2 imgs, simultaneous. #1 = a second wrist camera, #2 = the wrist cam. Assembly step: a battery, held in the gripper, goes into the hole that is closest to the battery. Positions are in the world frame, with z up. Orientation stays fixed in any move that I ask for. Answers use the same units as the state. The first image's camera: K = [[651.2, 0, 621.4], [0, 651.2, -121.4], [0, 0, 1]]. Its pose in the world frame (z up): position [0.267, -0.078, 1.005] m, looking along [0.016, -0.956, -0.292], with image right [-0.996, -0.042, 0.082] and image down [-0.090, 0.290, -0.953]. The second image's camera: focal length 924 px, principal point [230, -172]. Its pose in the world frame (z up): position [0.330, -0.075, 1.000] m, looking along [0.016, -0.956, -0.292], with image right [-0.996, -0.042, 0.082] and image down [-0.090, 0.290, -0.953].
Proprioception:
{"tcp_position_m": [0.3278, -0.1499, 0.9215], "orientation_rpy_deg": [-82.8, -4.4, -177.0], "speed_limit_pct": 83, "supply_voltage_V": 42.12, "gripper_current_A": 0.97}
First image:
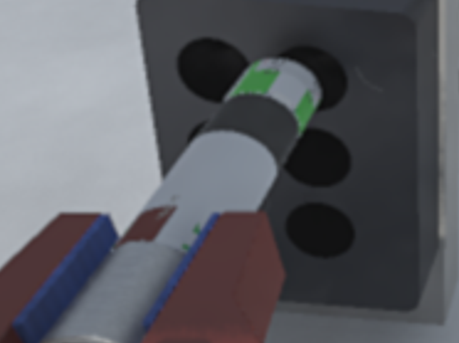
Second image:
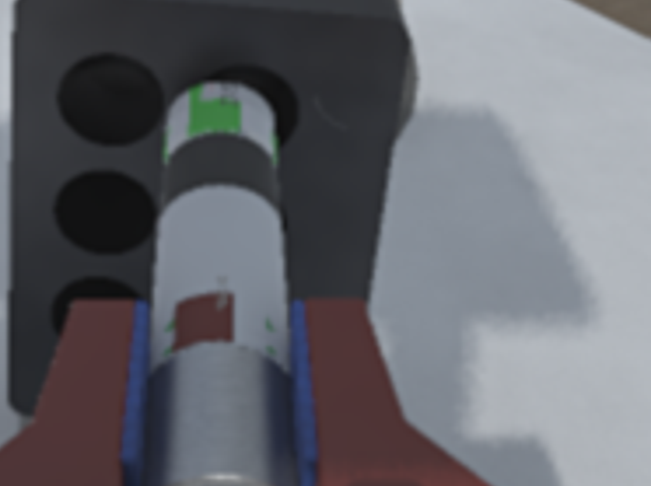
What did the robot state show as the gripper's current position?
[0.3278, -0.1499, 0.9215]
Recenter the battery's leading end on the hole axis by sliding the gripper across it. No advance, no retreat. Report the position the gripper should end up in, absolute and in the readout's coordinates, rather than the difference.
[0.3244, -0.1500, 0.9212]
